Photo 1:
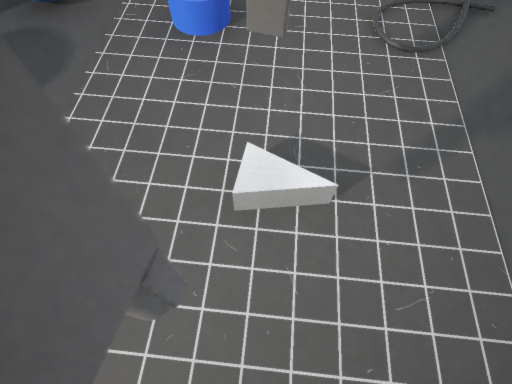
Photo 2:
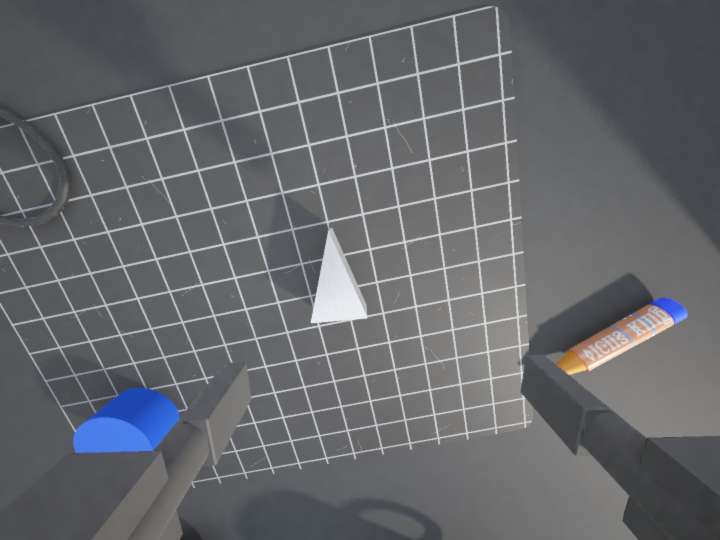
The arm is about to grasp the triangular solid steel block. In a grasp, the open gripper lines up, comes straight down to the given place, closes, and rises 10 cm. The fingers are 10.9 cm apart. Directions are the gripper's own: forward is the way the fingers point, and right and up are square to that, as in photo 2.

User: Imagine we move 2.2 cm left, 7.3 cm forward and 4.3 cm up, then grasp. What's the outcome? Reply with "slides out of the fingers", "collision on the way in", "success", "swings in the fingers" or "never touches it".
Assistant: success
